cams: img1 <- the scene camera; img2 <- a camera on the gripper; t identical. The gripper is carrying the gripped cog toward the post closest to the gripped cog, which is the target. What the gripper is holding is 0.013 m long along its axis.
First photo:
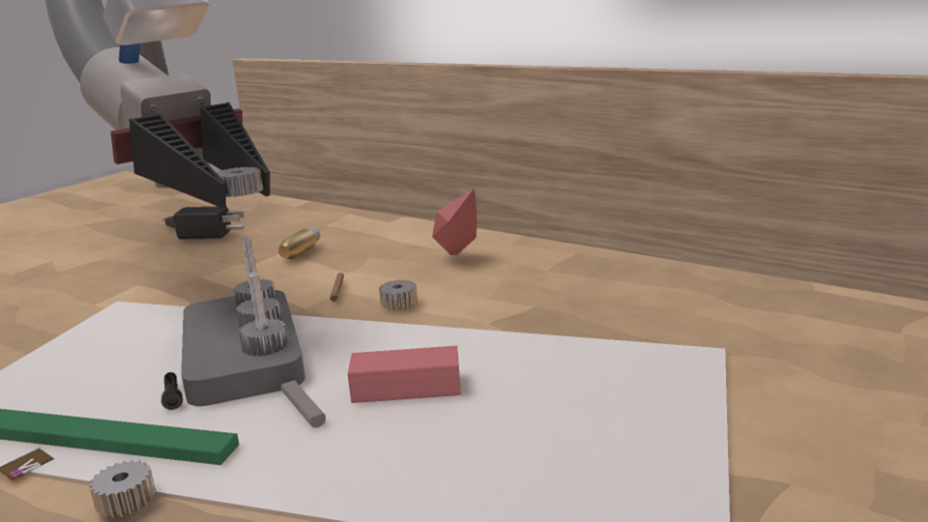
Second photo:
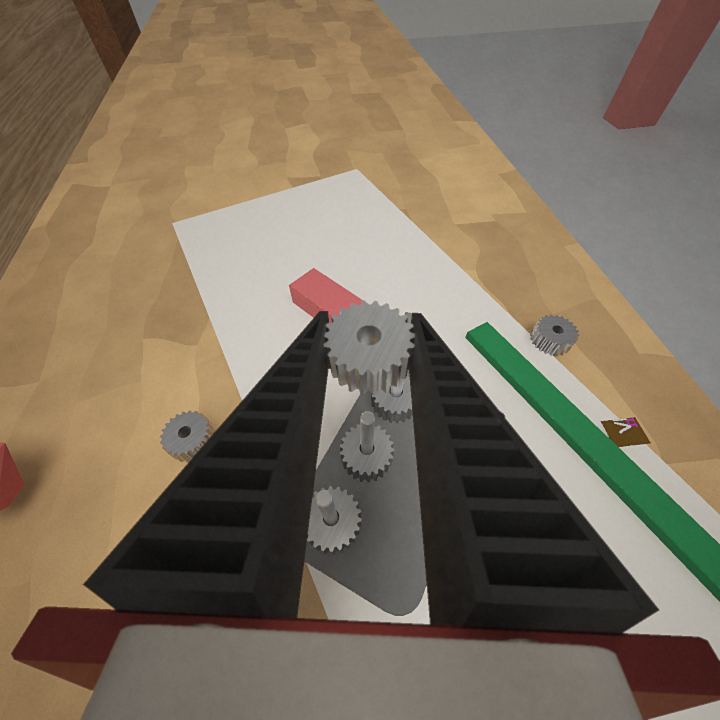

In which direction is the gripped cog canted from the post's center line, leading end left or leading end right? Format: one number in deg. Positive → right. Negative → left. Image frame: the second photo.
+1
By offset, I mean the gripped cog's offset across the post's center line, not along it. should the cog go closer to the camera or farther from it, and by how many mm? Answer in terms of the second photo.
closer to the camera, 1.8 mm
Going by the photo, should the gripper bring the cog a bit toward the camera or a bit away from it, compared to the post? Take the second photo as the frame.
A bit toward the camera, 1.8 mm.
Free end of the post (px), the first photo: [249, 254]
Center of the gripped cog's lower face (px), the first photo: [240, 191]
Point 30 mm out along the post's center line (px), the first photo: [242, 211]
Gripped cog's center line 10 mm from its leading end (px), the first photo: [237, 176]
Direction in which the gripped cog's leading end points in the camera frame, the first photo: [0.06, 0.95, 0.32]
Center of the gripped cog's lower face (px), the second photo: [369, 357]
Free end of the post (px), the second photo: [367, 417]
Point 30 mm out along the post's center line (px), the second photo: [368, 382]
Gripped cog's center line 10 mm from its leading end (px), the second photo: [369, 340]
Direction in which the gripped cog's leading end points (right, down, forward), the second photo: [0.04, 0.54, 0.84]
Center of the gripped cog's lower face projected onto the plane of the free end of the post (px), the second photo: [368, 413]
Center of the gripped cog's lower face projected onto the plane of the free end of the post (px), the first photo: [250, 255]
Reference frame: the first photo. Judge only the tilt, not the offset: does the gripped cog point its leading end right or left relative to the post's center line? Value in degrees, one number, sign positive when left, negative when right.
0
